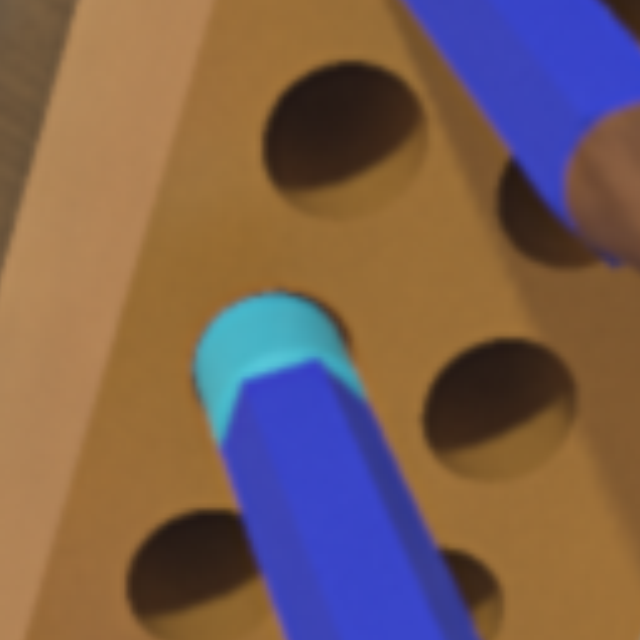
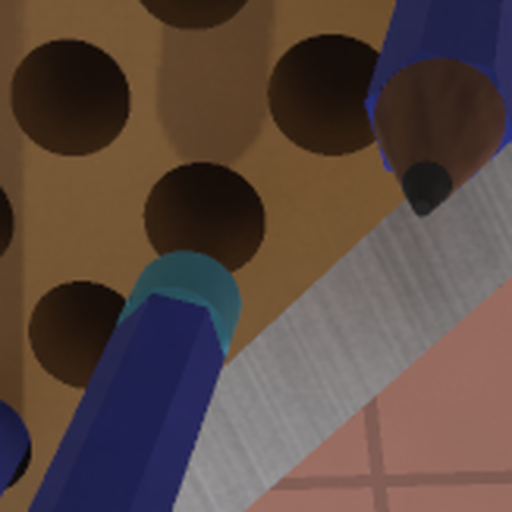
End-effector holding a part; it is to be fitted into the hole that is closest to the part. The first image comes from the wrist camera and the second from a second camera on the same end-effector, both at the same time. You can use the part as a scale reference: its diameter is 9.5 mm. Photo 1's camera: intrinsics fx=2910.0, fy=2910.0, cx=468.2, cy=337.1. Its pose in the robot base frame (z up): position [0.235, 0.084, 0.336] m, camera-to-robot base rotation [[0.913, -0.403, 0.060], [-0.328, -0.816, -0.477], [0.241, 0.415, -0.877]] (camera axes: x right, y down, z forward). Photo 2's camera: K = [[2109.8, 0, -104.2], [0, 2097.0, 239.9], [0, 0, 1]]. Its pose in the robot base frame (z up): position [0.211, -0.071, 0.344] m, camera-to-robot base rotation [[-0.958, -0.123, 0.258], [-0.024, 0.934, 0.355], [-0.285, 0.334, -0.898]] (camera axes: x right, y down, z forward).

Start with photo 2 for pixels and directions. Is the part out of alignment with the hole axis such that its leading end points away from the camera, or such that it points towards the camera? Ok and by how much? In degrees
towards, 1°

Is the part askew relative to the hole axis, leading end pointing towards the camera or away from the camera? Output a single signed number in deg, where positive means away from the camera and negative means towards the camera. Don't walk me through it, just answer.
-1

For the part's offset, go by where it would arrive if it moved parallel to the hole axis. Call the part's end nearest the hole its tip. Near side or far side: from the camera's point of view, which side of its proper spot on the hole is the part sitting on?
Far side
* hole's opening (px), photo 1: [273, 366]
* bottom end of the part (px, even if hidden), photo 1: [266, 357]
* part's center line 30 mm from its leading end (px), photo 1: [358, 583]
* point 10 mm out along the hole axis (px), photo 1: [302, 433]
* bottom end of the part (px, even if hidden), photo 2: [188, 297]
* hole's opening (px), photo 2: [204, 220]
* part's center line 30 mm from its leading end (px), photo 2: [127, 447]
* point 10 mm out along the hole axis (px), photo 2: [186, 257]
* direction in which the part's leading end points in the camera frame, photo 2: [0.28, -0.35, 0.89]
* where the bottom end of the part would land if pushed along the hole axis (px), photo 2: [201, 268]
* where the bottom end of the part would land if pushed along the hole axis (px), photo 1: [246, 310]
